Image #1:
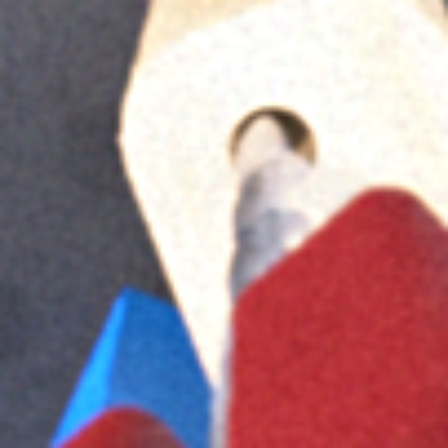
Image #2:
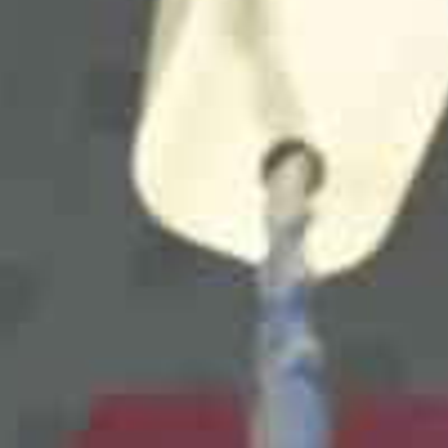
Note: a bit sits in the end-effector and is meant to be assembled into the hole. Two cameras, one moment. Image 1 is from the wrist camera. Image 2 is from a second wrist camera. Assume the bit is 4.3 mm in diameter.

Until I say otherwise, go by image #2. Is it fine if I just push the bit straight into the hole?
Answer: Yes. It's lined up and straight, so guide it straight in.
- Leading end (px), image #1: (273, 153)
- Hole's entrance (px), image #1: (273, 148)
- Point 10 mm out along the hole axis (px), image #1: (271, 192)
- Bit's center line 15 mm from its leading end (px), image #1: (271, 222)
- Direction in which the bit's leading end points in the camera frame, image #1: [-0.02, -0.24, 0.97]
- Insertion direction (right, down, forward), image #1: [-0.02, -0.24, 0.97]
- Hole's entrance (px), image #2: (292, 171)
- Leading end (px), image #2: (292, 176)
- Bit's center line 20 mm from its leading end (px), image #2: (291, 294)
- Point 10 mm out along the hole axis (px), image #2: (291, 226)
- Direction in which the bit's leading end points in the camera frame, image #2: [0.03, -0.45, 0.89]
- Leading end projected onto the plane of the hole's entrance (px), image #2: (292, 170)
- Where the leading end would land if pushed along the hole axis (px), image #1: (273, 148)
